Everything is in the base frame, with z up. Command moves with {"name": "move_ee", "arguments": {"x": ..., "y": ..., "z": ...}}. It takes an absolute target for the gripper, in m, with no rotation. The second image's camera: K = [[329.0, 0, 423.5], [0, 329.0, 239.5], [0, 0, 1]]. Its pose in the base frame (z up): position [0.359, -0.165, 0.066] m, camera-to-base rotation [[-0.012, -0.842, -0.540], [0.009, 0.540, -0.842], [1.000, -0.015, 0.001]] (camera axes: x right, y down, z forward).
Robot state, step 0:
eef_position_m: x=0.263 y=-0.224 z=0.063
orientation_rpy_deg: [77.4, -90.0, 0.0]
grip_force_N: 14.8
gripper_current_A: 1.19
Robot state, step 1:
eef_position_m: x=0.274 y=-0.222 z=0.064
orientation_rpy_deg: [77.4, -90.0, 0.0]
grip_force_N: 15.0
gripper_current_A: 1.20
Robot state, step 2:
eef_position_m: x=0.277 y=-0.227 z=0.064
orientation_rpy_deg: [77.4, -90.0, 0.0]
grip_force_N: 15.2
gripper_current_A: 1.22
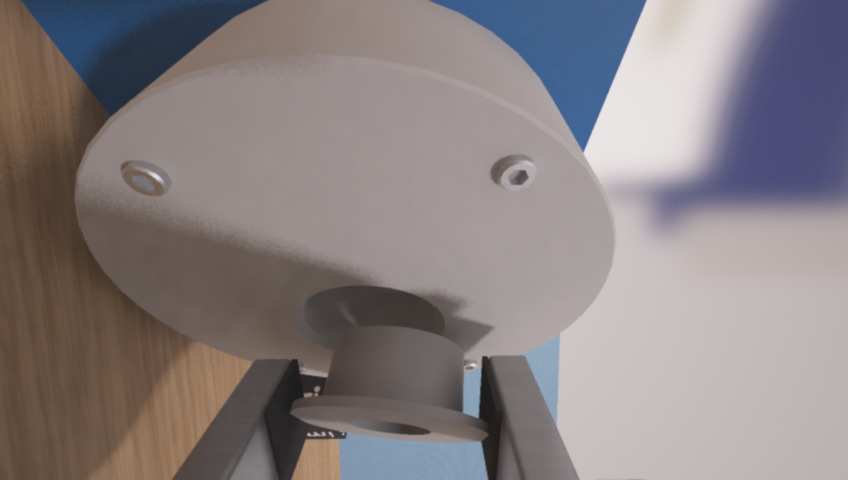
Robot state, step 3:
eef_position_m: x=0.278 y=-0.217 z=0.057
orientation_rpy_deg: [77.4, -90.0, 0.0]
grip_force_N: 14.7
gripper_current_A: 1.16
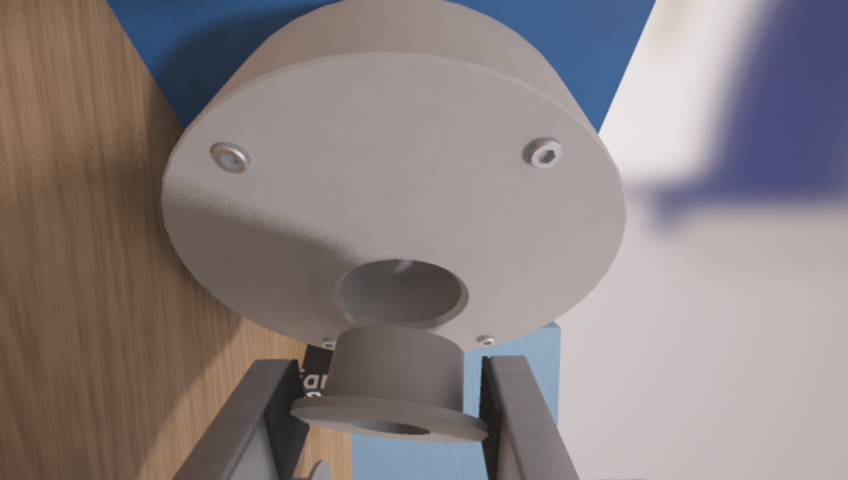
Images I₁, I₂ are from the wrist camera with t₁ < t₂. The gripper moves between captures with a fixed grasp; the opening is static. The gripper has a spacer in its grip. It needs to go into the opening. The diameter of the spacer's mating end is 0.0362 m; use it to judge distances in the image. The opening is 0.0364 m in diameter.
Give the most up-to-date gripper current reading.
1.16 A
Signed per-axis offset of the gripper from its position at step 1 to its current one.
x=0.004 y=0.005 z=-0.007
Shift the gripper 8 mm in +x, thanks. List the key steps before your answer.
Now at x=0.278 y=-0.217 z=0.057
Move by x=0.008 y=0.000 z=0.000
x: 0.278 + 0.008 = 0.286
y: -0.217 + 0.000 = -0.217
z: 0.057 + 0.000 = 0.057
Answer: {"name": "move_ee", "arguments": {"x": 0.286, "y": -0.217, "z": 0.057}}
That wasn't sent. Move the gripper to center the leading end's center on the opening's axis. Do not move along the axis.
{"name": "move_ee", "arguments": {"x": 0.283, "y": -0.216, "z": 0.057}}
